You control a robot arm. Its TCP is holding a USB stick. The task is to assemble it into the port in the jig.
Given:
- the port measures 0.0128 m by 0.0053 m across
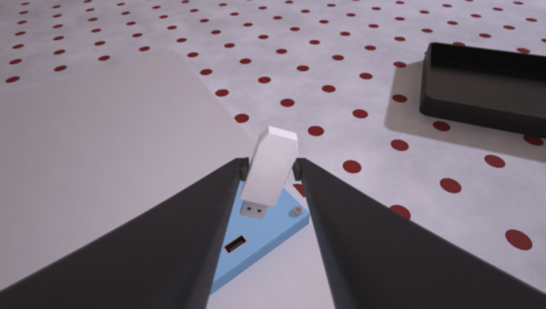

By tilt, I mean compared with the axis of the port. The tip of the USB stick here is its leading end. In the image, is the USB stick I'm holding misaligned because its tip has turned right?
No

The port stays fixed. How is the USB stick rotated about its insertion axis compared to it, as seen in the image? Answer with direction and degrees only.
clockwise 37 degrees

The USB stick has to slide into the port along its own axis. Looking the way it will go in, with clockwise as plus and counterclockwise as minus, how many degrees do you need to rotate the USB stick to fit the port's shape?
-37°

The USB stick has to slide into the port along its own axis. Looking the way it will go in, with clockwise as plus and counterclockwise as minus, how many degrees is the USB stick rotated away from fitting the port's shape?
+37°

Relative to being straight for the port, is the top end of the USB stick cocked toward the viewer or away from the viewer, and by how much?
Away from the viewer, 7°

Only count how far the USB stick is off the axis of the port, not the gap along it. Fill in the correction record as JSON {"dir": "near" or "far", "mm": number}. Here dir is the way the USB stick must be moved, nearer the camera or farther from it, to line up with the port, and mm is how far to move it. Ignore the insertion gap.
{"dir": "far", "mm": 4.3}

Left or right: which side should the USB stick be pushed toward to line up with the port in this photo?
left
